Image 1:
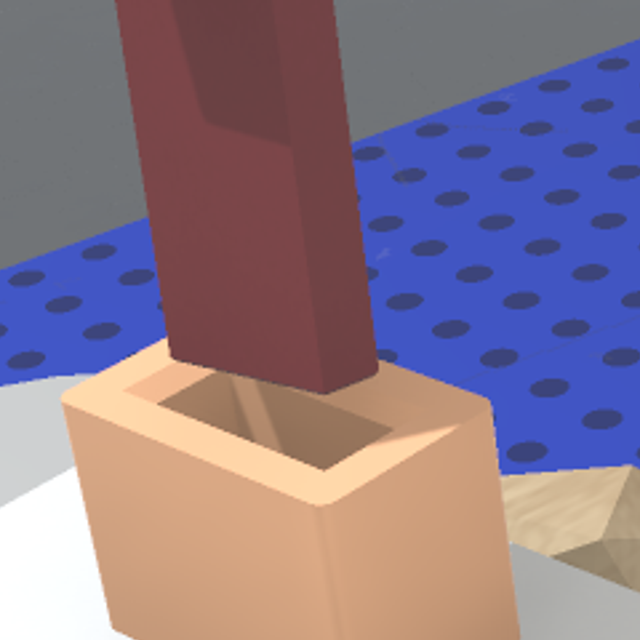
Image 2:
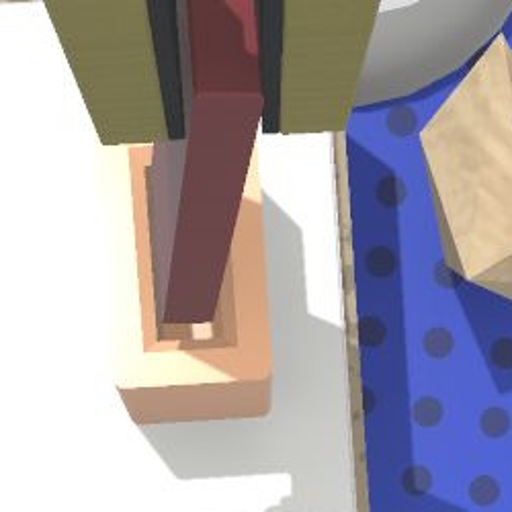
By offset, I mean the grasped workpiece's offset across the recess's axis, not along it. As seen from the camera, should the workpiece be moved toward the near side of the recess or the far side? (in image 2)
far

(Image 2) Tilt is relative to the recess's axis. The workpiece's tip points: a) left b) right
a

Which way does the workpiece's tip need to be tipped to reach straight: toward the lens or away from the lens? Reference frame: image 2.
Away from the lens, by 6°.
